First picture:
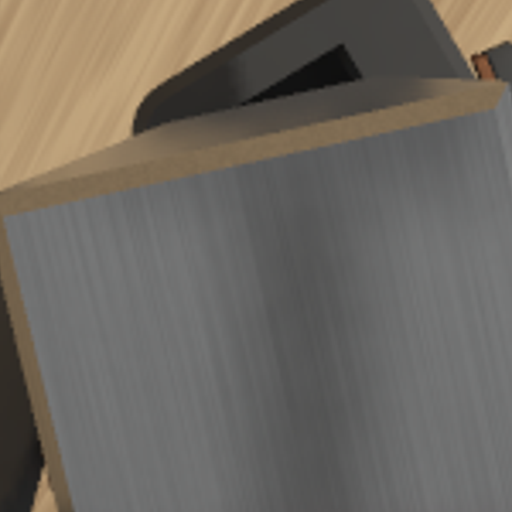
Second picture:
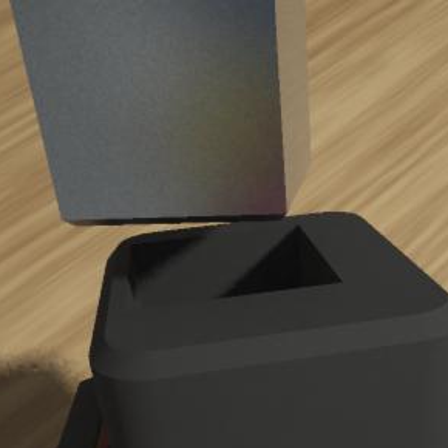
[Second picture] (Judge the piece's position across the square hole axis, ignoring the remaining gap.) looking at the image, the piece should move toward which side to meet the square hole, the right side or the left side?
the right side
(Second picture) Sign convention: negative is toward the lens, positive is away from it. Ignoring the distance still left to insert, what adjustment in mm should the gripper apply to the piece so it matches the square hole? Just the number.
0.9
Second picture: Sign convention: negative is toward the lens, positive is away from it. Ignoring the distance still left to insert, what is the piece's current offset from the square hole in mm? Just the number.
-0.9
